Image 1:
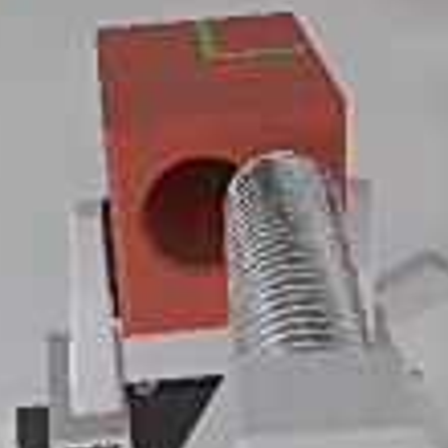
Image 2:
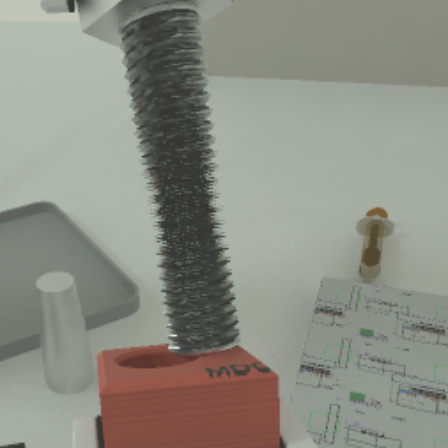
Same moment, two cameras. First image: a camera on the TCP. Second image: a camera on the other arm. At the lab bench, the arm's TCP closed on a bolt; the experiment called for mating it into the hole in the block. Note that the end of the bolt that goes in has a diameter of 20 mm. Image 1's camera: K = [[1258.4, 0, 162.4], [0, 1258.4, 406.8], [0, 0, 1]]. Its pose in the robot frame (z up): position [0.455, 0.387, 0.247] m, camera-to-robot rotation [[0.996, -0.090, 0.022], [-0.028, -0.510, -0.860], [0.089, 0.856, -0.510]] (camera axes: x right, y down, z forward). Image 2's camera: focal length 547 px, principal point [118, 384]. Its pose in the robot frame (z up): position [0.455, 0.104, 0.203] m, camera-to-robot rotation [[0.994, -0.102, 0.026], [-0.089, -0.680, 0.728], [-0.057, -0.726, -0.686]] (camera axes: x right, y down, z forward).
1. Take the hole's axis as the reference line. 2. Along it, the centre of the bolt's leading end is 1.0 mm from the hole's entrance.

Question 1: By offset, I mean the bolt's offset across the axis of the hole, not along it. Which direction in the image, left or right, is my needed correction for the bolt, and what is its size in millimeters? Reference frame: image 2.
Left, 13.1 mm

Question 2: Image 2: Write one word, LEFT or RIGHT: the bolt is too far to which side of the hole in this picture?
RIGHT

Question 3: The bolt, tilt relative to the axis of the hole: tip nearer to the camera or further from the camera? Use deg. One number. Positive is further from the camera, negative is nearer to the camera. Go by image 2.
+1

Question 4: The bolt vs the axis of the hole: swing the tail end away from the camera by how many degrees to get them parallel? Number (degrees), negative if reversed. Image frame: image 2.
+1

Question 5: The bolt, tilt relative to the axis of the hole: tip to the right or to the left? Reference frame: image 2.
right

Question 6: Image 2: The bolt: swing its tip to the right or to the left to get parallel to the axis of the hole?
left

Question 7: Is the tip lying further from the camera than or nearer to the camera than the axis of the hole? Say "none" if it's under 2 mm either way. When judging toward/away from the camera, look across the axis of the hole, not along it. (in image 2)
further

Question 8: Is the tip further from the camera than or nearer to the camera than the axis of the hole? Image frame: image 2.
further
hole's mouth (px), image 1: [204, 216]
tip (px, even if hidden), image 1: [281, 202]
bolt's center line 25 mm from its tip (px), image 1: [290, 265]
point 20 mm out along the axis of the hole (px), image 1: [215, 264]
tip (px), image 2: [204, 347]
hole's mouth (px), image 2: [156, 357]
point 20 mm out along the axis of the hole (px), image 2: [151, 282]
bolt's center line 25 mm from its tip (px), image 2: [191, 254]
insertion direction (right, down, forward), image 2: [0.09, 0.96, 0.27]
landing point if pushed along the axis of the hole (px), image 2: [205, 350]
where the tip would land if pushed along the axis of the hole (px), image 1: [280, 200]

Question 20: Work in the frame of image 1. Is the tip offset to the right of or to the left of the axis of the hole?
right

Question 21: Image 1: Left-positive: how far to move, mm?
13.5 mm
